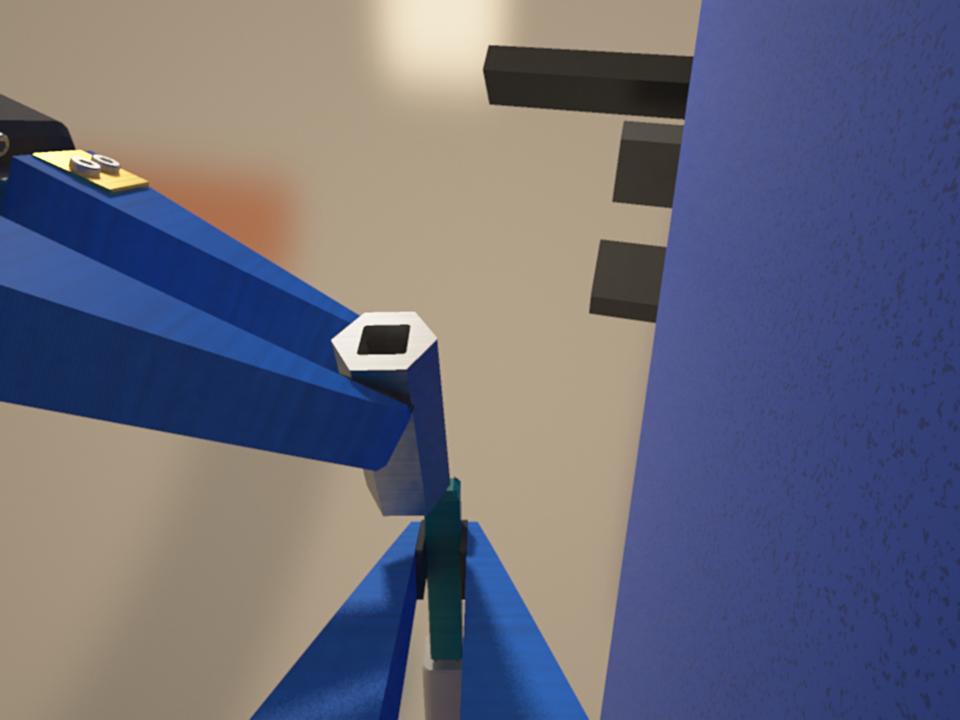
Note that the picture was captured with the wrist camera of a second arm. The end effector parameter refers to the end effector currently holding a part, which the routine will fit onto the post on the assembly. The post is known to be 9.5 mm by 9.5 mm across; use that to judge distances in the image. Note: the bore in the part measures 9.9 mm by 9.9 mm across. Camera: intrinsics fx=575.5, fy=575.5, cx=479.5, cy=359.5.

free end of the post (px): (442, 484)
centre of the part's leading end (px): (408, 485)
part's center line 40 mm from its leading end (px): (388, 366)
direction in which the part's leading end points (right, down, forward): [0.02, 0.76, 0.65]
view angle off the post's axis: 56°
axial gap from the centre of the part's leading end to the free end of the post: 3.0 mm
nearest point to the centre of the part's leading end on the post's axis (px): (442, 474)
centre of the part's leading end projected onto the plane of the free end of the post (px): (409, 495)

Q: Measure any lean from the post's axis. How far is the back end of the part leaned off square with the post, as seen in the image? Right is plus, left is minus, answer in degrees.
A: -3°

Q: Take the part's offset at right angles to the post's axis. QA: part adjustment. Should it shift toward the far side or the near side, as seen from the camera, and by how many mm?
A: Far side, 4.0 mm

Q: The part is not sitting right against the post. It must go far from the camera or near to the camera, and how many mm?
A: Far from the camera, by 4.0 mm.

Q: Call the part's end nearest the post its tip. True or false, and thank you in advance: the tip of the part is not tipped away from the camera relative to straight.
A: False

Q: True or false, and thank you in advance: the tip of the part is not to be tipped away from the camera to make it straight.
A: True
